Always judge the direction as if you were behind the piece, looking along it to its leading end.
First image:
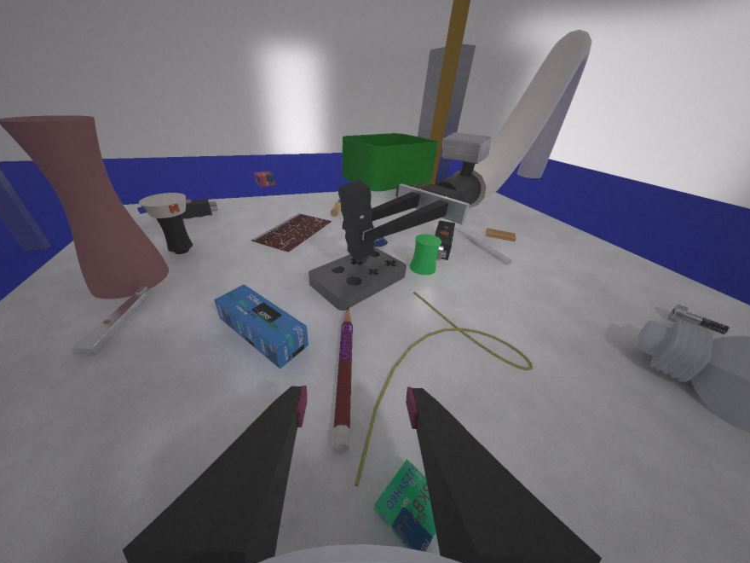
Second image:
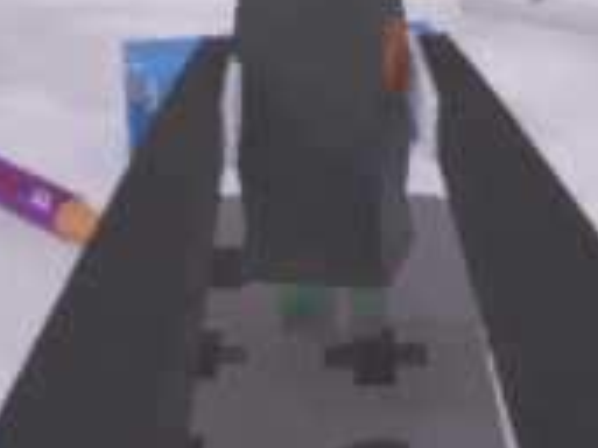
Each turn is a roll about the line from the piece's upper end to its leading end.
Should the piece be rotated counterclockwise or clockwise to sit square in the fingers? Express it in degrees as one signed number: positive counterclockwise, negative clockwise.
16.1
